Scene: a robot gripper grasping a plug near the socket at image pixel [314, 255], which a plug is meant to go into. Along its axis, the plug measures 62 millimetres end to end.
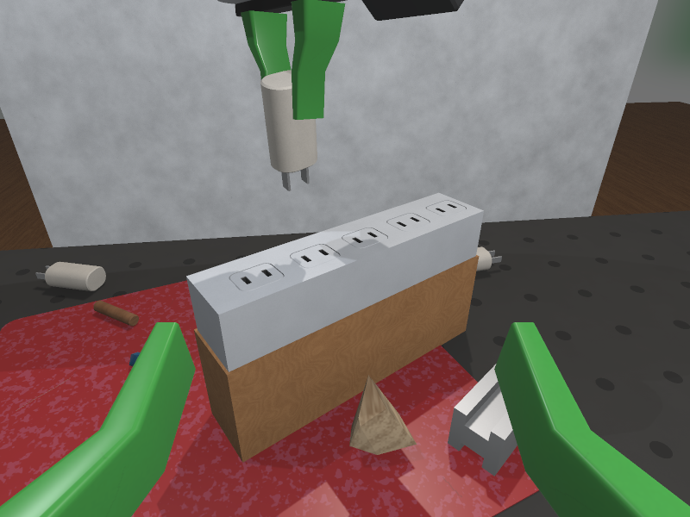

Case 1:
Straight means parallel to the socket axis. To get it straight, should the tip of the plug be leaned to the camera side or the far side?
Lean it 12° to the camera side.
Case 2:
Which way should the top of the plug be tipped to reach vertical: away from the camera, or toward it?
away
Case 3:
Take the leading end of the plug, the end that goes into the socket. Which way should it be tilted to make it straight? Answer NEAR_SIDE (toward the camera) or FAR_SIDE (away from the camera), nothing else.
NEAR_SIDE
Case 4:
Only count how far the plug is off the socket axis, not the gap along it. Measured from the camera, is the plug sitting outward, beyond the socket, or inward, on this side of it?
Outward
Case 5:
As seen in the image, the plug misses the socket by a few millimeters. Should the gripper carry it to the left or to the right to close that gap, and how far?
To the right, 9.1 mm
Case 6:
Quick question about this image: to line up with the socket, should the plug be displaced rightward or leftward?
It should be displaced rightward.
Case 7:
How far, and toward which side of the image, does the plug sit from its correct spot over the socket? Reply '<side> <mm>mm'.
left 9.1mm
